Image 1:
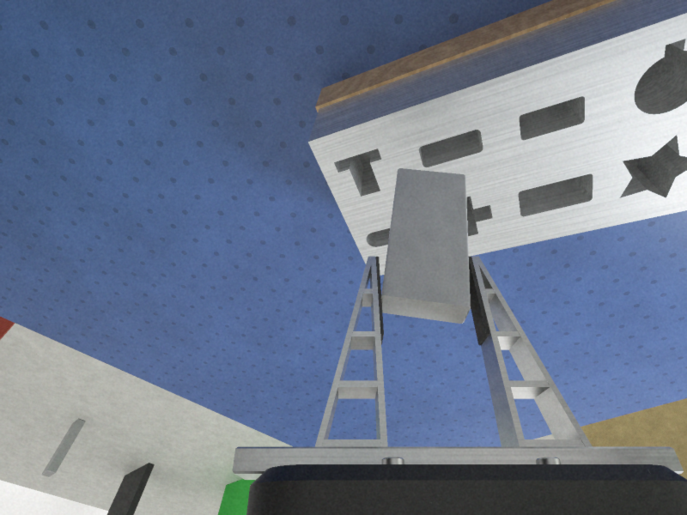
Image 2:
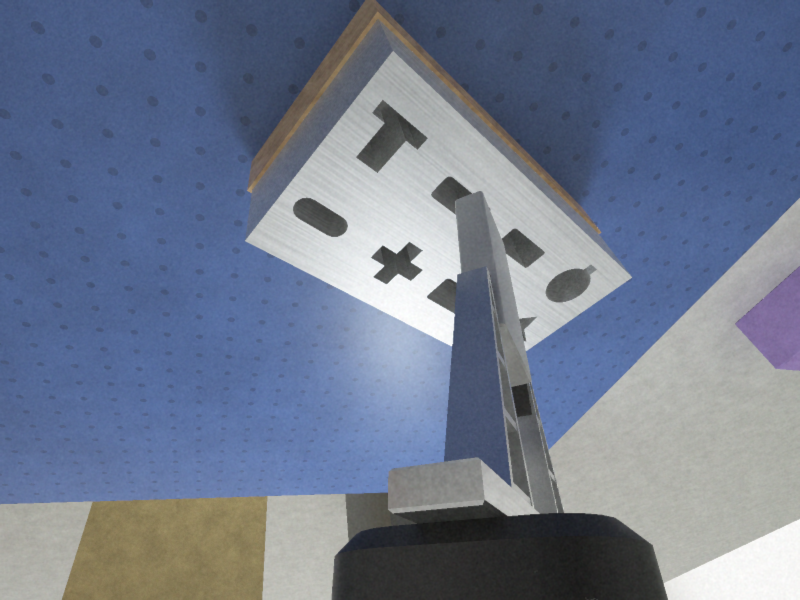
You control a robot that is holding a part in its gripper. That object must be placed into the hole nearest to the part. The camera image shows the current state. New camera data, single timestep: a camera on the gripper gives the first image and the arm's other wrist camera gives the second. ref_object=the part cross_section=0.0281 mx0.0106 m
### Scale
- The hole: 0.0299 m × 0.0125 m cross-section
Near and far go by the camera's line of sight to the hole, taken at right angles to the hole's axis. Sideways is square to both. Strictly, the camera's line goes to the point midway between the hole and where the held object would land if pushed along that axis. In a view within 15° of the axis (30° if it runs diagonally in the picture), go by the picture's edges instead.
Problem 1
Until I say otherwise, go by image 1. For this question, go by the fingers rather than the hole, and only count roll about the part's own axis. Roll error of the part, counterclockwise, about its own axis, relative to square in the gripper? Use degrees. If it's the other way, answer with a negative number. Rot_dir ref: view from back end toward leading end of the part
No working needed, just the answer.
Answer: 0.7
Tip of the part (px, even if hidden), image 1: (429, 180)
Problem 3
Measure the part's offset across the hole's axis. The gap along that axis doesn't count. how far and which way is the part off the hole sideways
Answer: 11.7 mm left
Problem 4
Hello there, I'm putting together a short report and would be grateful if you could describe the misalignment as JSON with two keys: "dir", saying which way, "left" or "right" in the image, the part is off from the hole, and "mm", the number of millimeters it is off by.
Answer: {"dir": "left", "mm": 11.7}
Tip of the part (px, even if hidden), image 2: (480, 223)
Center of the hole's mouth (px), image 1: (450, 149)
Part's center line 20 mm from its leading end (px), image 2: (485, 257)
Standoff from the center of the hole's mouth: 35.5 mm
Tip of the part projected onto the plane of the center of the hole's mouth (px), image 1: (424, 142)
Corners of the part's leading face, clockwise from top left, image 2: (455, 200), (480, 191), (502, 245), (479, 253)
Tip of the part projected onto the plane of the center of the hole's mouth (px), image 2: (457, 176)
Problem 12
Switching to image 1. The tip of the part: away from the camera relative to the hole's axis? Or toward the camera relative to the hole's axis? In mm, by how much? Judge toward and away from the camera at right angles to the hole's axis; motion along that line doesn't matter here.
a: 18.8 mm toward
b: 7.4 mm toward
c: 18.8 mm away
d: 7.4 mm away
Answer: b
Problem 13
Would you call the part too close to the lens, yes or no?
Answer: Yes
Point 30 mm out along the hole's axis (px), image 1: (458, 181)
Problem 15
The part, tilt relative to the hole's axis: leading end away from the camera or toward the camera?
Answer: Toward
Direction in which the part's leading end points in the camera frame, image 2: [0.04, -0.70, 0.71]
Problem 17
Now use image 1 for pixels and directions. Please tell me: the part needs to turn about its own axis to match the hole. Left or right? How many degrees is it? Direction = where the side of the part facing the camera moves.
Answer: Left, 21.9°
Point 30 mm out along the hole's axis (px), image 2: (479, 242)
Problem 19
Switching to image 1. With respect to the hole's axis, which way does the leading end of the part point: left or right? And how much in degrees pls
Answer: Right, 7.8°
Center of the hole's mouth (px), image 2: (461, 202)
